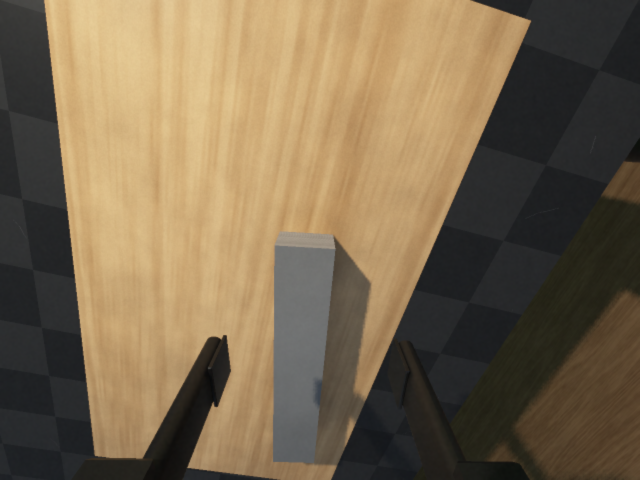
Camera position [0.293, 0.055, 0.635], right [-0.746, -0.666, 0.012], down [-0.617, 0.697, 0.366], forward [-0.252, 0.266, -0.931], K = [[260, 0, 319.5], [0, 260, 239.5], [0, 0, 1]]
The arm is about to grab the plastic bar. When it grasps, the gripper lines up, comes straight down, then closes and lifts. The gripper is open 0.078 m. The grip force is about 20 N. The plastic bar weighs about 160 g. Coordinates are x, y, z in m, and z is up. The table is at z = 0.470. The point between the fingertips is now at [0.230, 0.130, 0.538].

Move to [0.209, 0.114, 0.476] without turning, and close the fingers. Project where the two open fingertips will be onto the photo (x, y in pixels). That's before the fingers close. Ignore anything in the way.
[295, 287] and [404, 289]

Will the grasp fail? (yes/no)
yes
